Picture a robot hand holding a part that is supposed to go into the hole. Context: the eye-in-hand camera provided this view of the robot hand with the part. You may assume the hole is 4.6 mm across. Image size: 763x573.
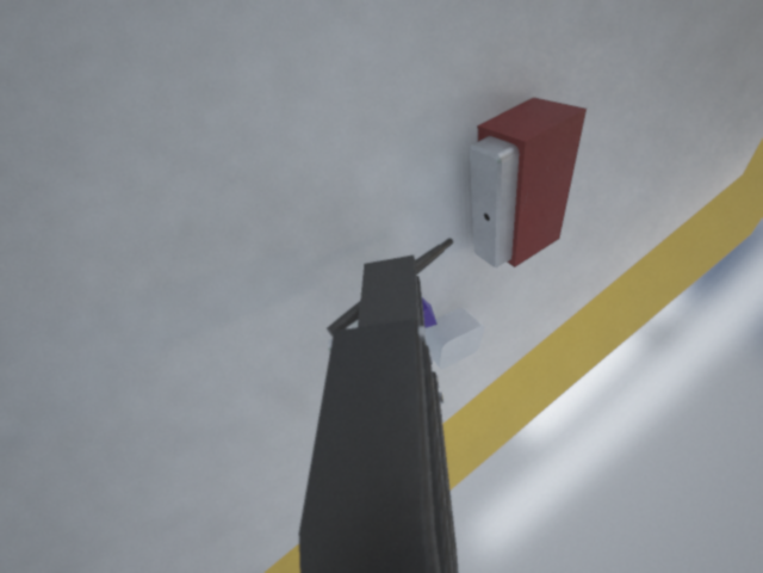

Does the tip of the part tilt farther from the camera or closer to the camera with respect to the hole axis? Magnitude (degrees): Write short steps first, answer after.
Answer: If it were straight, the part would be seen about 65° from end-on
It's seen about 54° from end-on
Its tail end leans 65 - 54 = 11° closer to the camera, so its tip points farther from the camera
So: farther, 11°
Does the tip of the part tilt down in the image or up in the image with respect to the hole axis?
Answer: up
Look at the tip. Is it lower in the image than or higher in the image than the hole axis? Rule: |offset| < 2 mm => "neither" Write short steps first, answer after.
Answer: Tip at [450, 240], hole at [486, 217]
Gap along the axis ≈ 23.5 mm
Pushed straight in, it lands at [486, 219]
Its miss has a component of 2.4 px down in the image
Scale that way ≈ 1.91 px/mm
Offset = 2.4 / 1.91 = 1.3 mm
So: neither
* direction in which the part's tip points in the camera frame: [0.73, -0.56, 0.40]
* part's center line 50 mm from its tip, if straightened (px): [366, 290]
